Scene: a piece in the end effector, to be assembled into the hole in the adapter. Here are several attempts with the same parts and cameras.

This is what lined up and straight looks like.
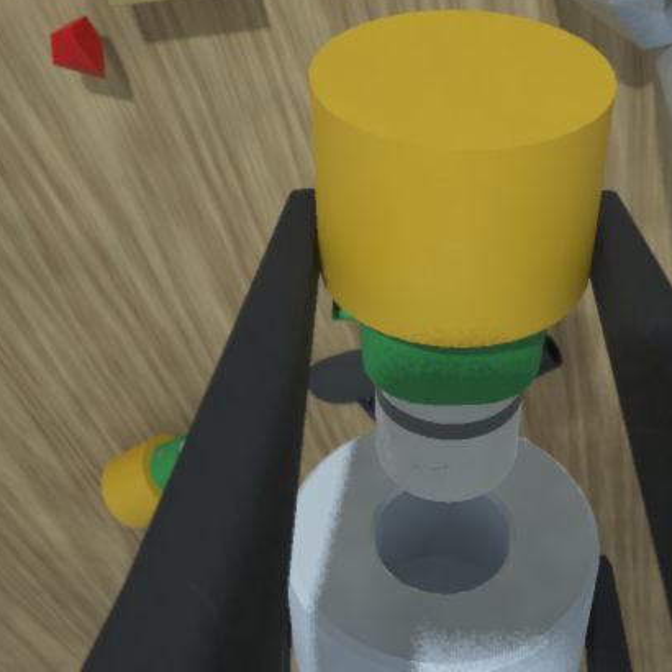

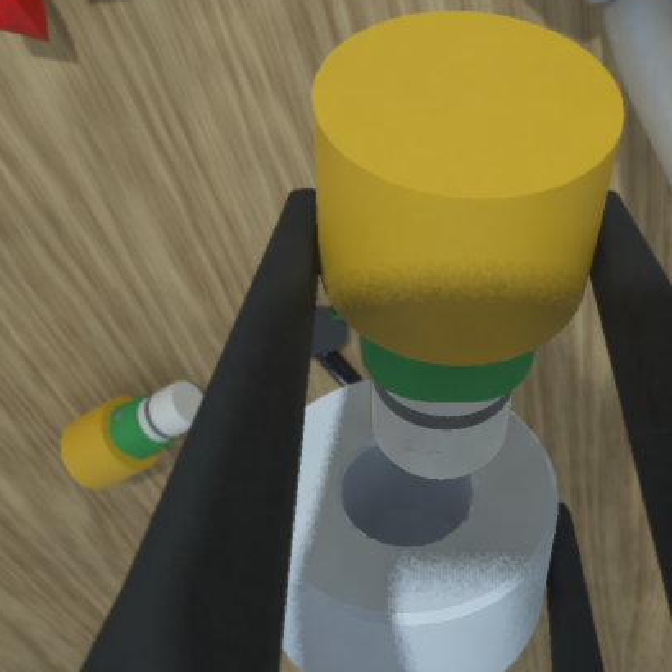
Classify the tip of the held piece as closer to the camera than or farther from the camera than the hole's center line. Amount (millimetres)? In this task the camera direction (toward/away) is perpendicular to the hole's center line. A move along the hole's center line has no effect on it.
closer, 1.1 mm
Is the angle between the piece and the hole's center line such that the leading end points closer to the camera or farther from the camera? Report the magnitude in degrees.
farther, 6°
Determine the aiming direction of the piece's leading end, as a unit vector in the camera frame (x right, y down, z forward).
[-0.05, 0.71, 0.70]

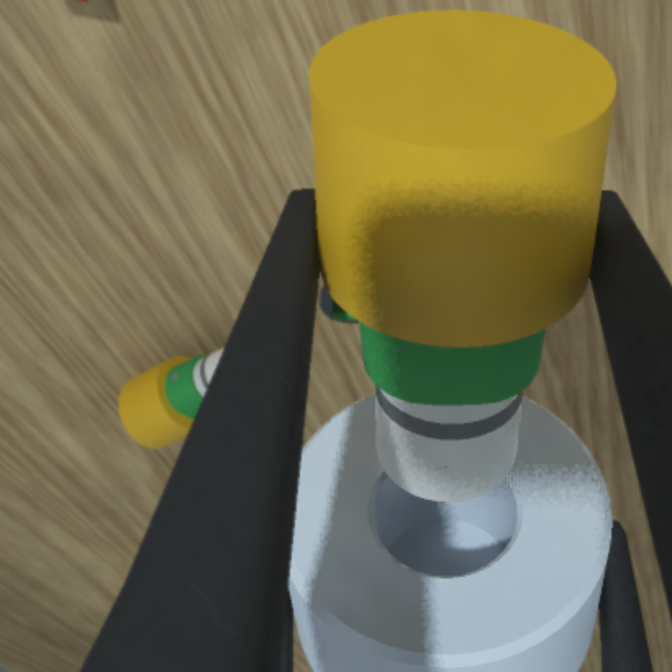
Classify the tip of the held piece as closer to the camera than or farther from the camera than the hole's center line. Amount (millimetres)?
farther, 4.5 mm
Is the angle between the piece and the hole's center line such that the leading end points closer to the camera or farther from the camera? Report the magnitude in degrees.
closer, 6°
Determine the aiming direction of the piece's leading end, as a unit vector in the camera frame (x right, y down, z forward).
[-0.02, 0.81, 0.59]

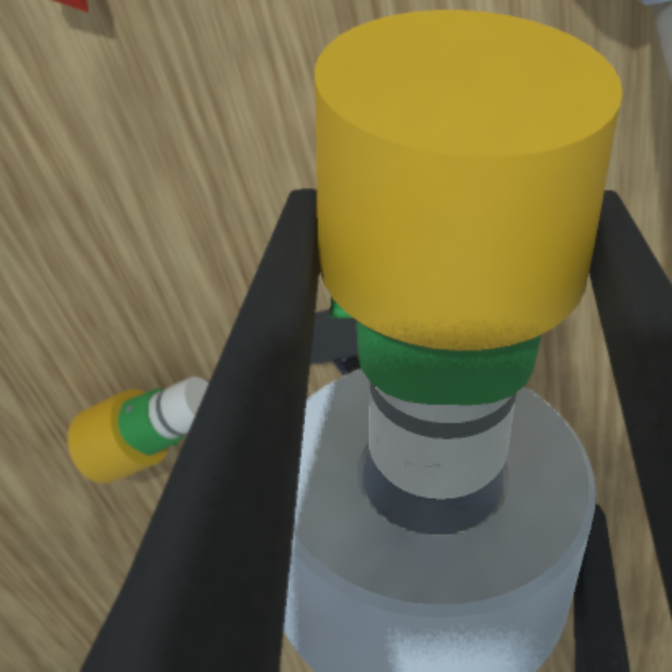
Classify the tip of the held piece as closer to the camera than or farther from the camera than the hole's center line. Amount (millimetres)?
closer, 0.4 mm
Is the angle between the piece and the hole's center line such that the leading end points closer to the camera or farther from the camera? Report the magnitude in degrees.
0°
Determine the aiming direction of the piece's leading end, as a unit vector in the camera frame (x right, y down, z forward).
[-0.05, 0.79, 0.61]

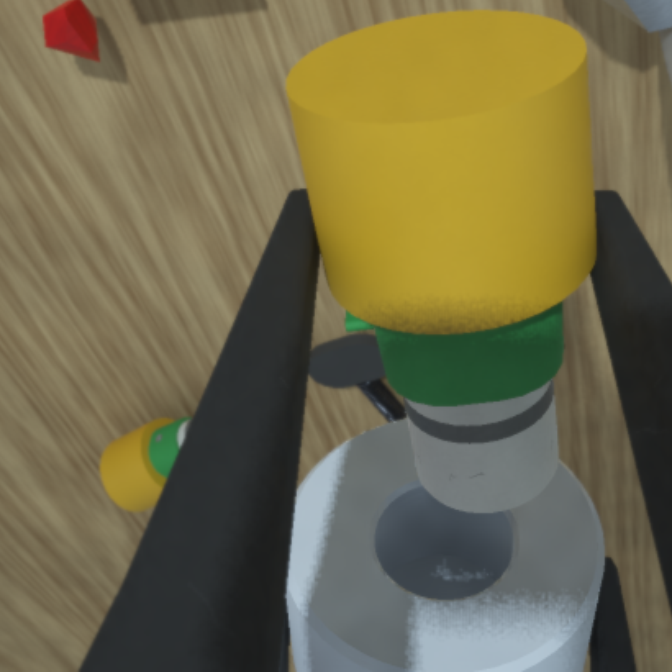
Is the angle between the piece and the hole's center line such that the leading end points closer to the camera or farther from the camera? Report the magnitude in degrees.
closer, 6°
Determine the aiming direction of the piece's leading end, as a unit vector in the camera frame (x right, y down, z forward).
[0.12, 0.85, 0.51]

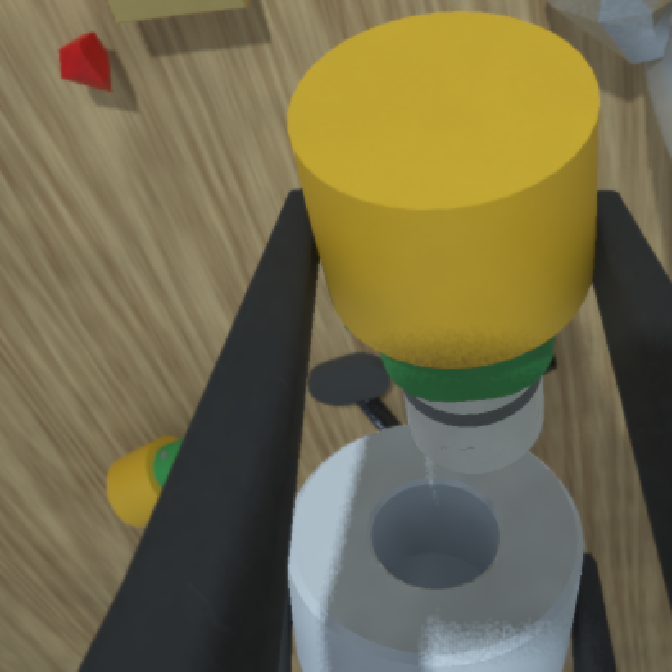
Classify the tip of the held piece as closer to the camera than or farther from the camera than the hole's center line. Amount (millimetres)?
farther, 1.0 mm
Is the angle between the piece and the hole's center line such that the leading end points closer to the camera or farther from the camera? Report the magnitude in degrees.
farther, 11°
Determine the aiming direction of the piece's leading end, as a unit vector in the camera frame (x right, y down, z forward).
[0.09, 0.69, 0.72]

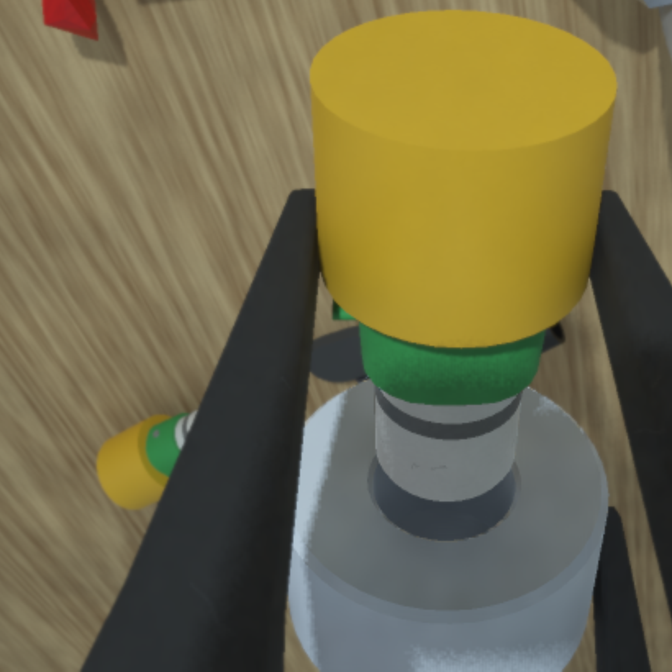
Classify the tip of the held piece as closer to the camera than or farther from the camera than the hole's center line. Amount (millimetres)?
closer, 0.1 mm
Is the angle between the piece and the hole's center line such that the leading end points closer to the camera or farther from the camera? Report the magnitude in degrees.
0°
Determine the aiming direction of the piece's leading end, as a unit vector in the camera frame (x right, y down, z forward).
[-0.03, 0.80, 0.59]

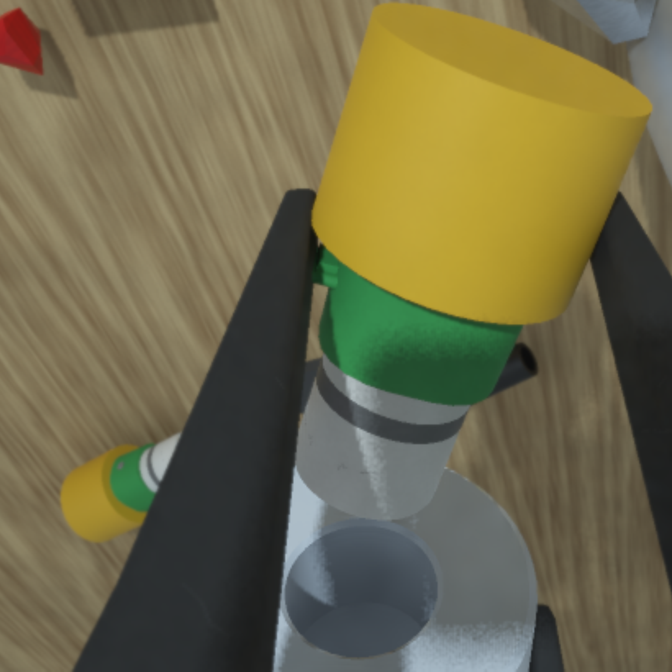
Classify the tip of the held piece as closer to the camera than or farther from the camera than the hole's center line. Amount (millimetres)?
farther, 8.2 mm
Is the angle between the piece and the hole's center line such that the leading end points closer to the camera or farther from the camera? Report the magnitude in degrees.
closer, 11°
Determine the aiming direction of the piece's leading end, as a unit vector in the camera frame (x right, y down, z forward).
[-0.31, 0.87, 0.38]
